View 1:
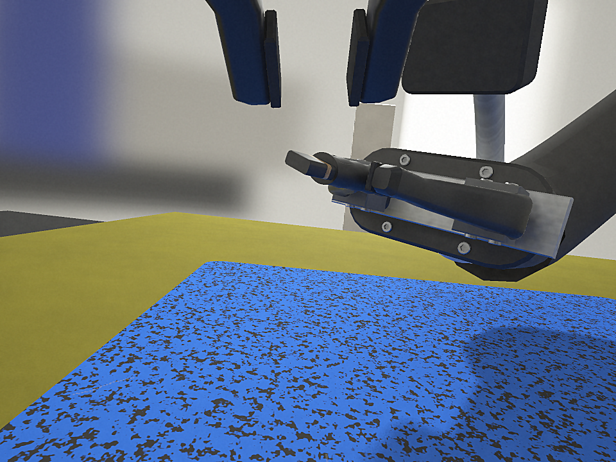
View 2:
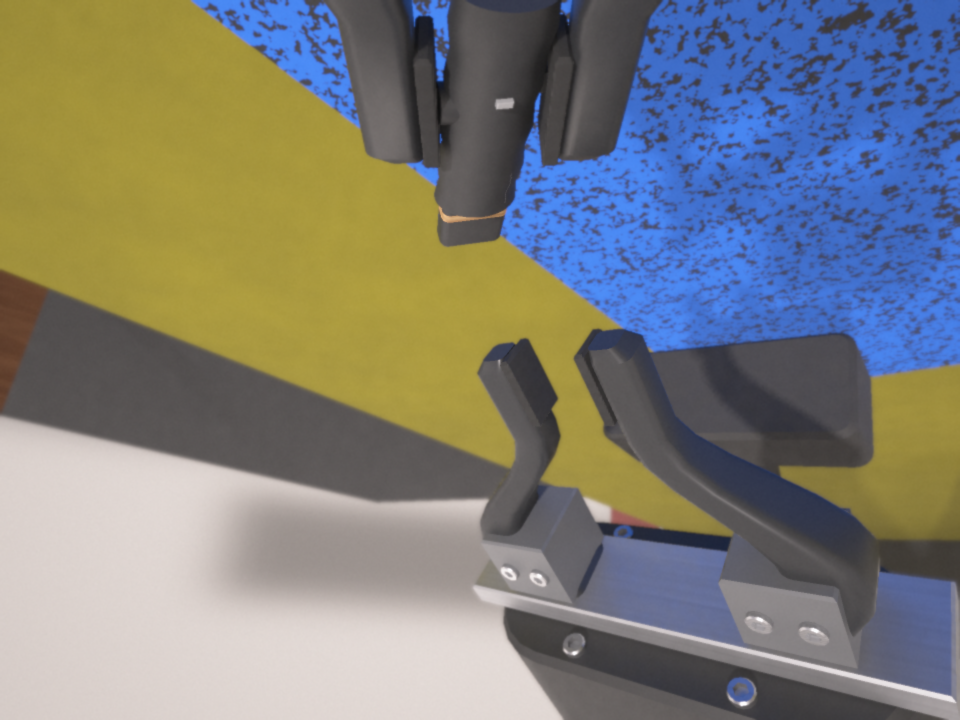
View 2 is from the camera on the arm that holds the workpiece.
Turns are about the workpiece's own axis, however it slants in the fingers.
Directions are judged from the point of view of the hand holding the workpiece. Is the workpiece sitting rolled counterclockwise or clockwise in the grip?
Counterclockwise

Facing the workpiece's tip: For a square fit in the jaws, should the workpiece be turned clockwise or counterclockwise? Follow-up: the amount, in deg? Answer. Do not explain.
12 degrees counterclockwise

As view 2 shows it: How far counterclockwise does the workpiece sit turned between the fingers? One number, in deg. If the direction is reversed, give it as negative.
12
